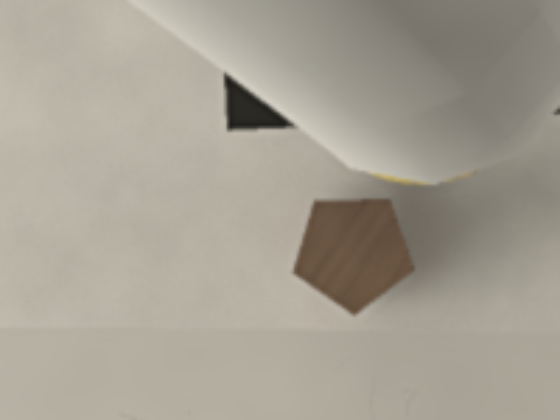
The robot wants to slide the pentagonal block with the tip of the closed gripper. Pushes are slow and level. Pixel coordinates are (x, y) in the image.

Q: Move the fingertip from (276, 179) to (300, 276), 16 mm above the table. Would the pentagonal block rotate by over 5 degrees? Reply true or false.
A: true
